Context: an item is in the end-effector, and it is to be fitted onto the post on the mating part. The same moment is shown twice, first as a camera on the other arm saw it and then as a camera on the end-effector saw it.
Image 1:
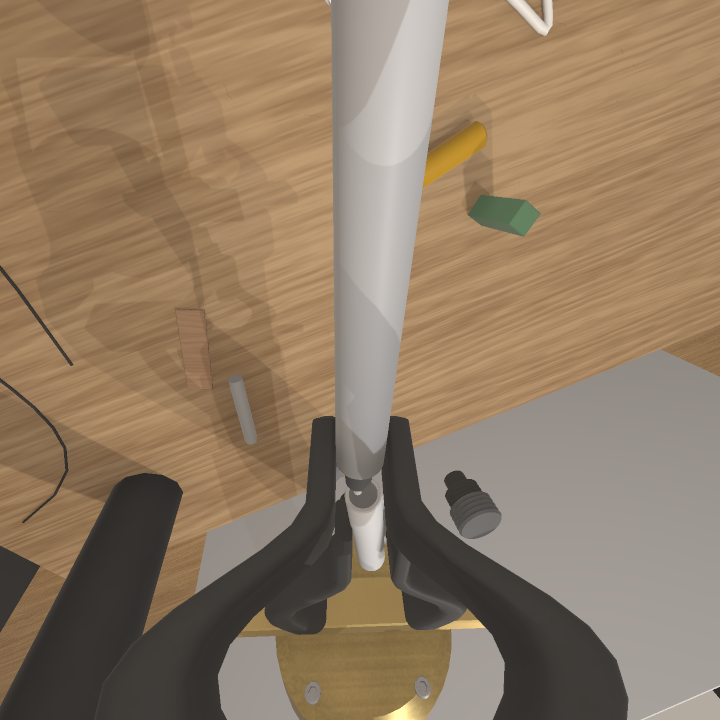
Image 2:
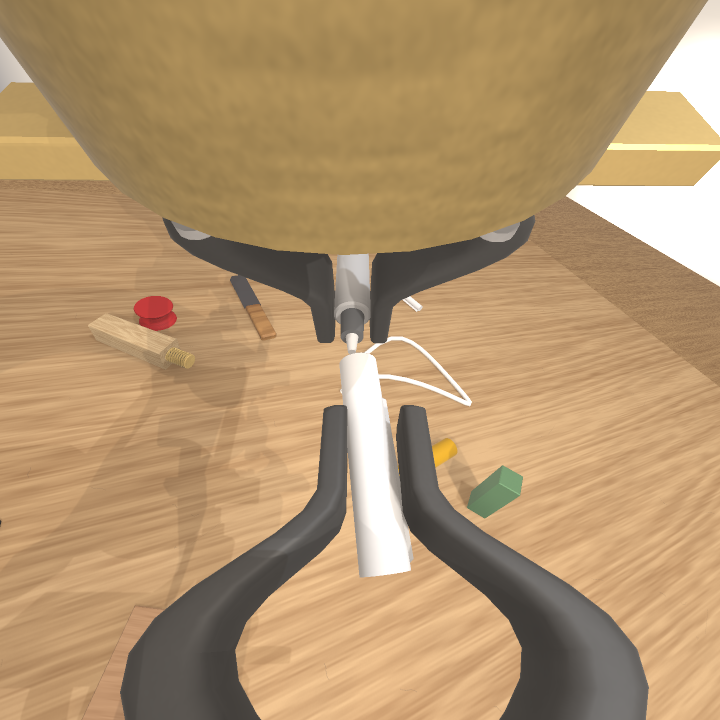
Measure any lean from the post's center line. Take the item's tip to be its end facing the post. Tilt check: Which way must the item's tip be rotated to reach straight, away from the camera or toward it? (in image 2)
The tip must be rotated 4° away from the camera.
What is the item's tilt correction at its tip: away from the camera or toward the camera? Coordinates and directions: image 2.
The tip needs 4° away from the camera.
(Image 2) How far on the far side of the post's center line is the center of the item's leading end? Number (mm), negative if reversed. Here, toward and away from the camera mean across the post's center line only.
+1
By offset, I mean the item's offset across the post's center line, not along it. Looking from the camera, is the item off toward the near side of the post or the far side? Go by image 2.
Far side
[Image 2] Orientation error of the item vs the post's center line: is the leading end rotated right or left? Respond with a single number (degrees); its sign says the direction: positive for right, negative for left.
-6
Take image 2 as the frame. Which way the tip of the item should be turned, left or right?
It should be turned to the right.
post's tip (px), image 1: [357, 491]
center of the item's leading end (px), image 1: [363, 493]
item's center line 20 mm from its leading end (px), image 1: [367, 526]
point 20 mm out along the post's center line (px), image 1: [355, 530]
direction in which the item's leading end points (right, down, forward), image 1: [-0.07, -0.75, -0.66]
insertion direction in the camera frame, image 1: [0.04, -0.80, -0.60]
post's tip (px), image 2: [351, 352]
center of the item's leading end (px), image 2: [357, 361]
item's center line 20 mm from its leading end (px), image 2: [367, 439]
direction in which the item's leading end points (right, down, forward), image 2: [-0.11, -0.84, 0.52]
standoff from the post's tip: 2 mm
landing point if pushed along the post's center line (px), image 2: [357, 354]
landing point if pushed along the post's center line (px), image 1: [363, 488]
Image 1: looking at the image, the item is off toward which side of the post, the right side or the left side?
the right side
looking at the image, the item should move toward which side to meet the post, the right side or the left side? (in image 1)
the left side
